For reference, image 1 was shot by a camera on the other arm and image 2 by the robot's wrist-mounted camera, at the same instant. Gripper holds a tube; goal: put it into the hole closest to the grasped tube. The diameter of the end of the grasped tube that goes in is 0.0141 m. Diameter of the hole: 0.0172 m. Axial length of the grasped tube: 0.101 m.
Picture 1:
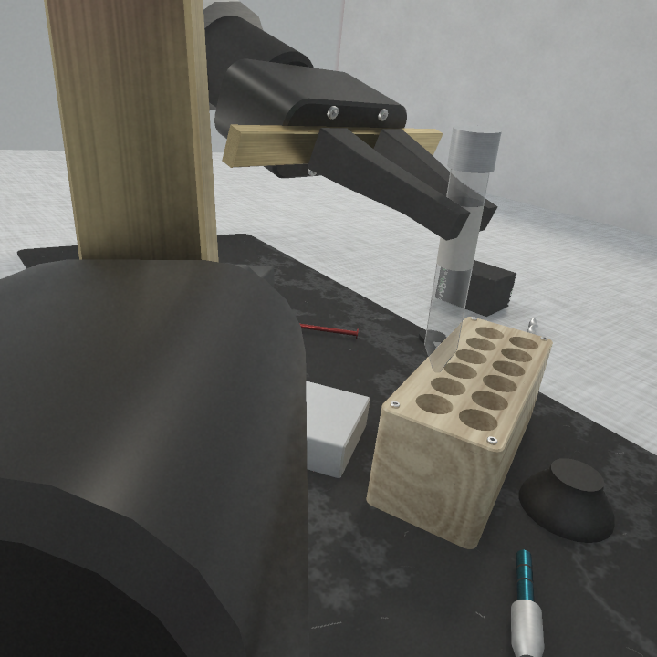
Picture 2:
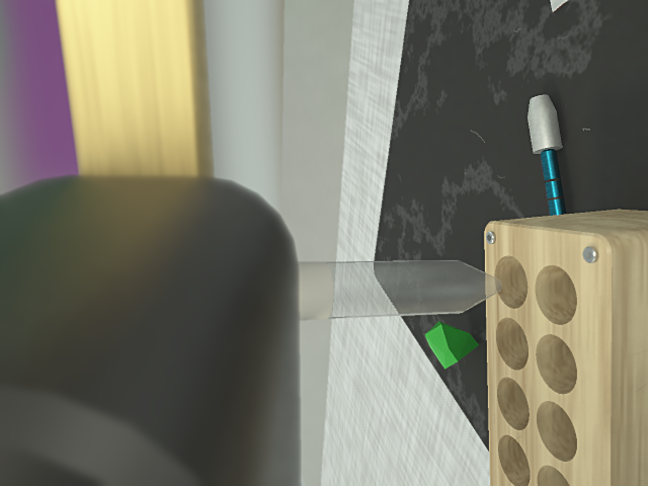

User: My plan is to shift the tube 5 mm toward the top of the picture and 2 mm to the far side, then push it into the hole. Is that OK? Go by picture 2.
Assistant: No. That move goes the wrong way. Swing the tube's rear end 5° toward the bottom of the picture and 2° to the far side, pivoting on its leading end. Move the tube 5 mm toward the bottom of the picture and 2 mm to the far side. Then slide it straight in.
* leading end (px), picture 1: (436, 370)
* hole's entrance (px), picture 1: (434, 403)
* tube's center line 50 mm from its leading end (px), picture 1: (454, 264)
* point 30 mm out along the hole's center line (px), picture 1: (446, 345)
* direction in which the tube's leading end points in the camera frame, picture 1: [-0.05, 0.88, 0.47]
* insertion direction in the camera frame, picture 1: [-0.11, 0.91, 0.40]
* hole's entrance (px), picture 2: (554, 294)
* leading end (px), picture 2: (498, 285)
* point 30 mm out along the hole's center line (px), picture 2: (462, 308)
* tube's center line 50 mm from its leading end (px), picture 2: (324, 290)
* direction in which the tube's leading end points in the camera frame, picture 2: [0.95, 0.00, 0.30]
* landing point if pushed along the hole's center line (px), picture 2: (556, 277)
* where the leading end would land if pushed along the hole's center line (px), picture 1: (429, 408)
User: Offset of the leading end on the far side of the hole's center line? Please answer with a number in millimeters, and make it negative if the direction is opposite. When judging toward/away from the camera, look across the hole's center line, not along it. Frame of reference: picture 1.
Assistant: -5
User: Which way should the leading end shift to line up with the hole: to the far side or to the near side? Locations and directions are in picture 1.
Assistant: far side
